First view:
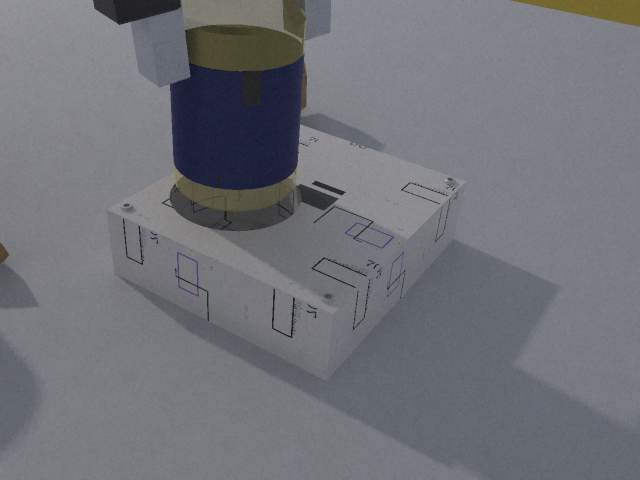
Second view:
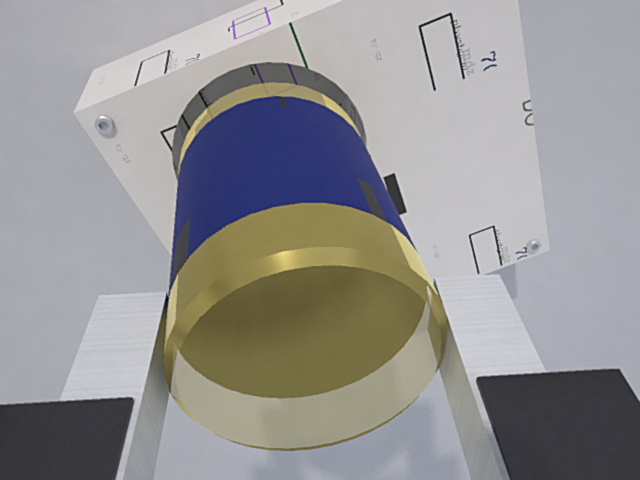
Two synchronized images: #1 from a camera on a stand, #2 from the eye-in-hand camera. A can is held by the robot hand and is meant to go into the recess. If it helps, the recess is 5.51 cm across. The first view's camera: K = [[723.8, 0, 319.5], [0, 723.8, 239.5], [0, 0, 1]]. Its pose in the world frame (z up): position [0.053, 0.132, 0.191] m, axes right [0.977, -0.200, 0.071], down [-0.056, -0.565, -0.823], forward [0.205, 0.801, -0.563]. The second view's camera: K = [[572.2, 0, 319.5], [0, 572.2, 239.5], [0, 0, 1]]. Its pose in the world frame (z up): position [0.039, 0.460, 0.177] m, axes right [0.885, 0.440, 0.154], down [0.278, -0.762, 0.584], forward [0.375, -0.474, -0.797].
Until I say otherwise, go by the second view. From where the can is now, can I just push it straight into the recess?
Yes. It's lined up and straight, so push it straight in.
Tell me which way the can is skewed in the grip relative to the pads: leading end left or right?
left
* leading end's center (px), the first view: (235, 181)
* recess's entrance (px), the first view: (236, 194)
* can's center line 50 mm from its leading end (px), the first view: (236, 66)
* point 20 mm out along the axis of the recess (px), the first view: (236, 152)
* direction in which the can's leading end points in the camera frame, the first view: [-0.07, 0.83, 0.56]
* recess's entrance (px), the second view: (271, 158)
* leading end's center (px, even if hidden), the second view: (273, 168)
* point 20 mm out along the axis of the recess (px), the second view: (278, 195)
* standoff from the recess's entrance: 6.3 mm
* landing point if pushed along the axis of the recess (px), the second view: (271, 157)
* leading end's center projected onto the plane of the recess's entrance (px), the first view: (235, 194)
